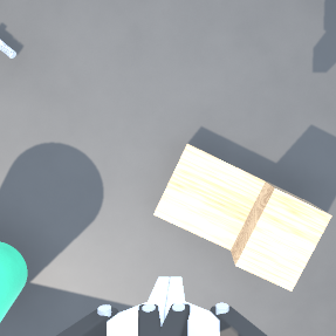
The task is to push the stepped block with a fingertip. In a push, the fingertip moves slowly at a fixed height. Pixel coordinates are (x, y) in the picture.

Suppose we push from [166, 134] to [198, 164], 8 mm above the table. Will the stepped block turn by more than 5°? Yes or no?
No
